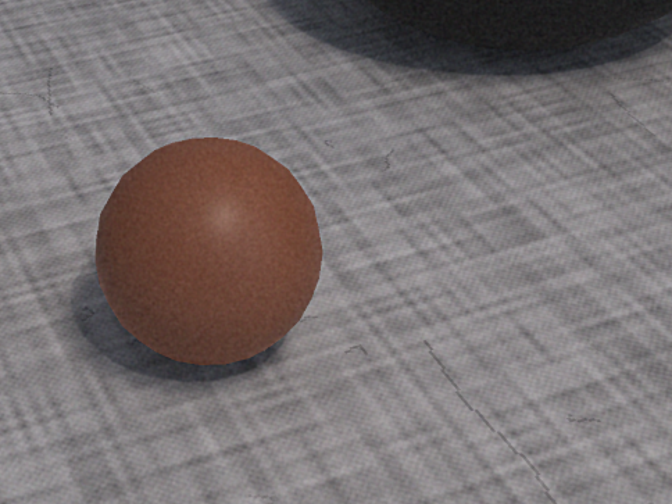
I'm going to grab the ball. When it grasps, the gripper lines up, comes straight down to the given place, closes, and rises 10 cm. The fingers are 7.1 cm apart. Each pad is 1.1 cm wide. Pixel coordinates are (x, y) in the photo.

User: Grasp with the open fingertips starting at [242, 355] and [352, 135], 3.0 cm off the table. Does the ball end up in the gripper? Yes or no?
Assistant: No
